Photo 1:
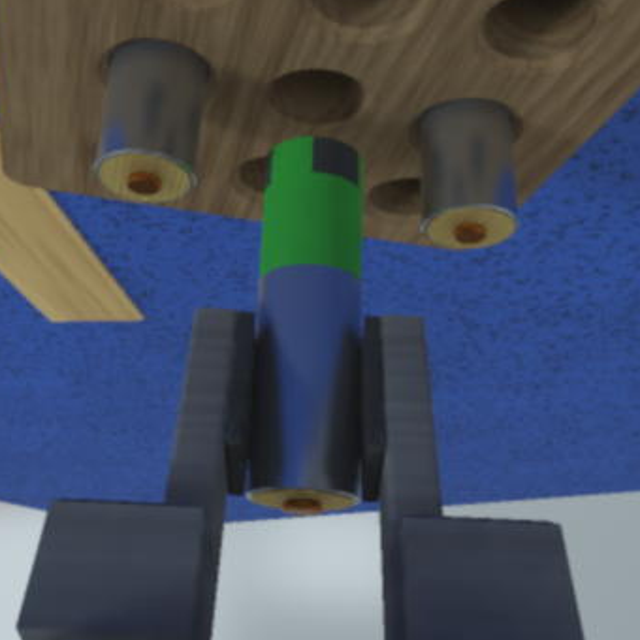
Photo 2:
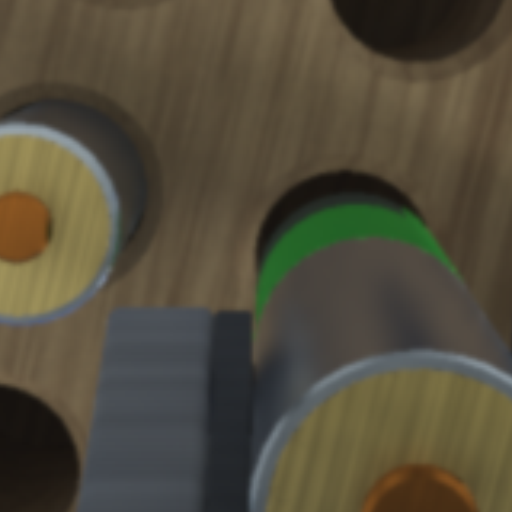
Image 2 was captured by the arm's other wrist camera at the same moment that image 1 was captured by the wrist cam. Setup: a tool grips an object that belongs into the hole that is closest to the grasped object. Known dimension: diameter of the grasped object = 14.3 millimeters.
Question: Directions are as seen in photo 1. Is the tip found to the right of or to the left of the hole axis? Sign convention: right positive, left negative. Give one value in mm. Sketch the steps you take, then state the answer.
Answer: Tip at (314, 160), hole at (316, 105)
Gap along the axis ≈ 10.0 mm
Pushed straight in, it lands at (316, 105)
Its miss has a component of 0.1 px right
Scale that way ≈ 6.48 px/mm
Offset = 0.1 / 6.48 = 0.0 mm
So: 0.0
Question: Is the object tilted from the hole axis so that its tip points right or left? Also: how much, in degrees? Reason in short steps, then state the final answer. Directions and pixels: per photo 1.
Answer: Tip at (314, 160)
50 mm back along its center line: (302, 501)
If it were straight, that would be at (302, 501)
The difference has a component of 0.0 px left
At about 8.0 px/mm, that's 0.0 / 8.0 = 0.0 mm
Its tail end leans asin(0.0 / 50) = 0° that way
So: 0 degrees
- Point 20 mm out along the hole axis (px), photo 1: (312, 219)
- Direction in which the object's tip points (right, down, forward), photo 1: [0.05, -0.90, 0.43]
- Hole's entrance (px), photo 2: (344, 262)
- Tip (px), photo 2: (351, 286)
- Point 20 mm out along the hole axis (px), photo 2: (360, 315)
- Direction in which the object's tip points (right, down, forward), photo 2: [0.00, -0.11, 0.99]
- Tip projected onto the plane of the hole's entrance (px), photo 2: (344, 262)
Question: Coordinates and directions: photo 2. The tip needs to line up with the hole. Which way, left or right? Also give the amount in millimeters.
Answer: 0.0 mm
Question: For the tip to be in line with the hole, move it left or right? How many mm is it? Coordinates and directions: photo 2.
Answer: 0.0 mm
